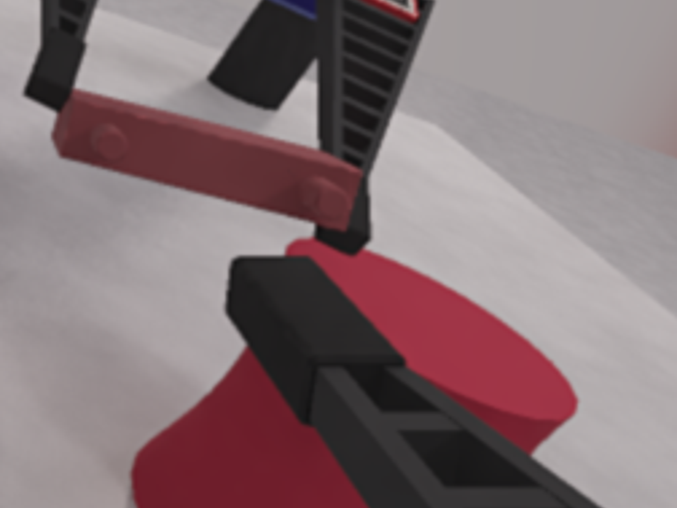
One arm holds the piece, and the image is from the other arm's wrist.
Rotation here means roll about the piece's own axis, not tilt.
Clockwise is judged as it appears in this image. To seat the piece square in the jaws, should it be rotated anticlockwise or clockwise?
Clockwise
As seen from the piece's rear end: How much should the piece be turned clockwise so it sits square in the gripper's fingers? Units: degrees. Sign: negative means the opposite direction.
-12.2
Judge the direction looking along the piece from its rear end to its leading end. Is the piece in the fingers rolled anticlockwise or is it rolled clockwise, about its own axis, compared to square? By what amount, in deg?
12.2 degrees clockwise
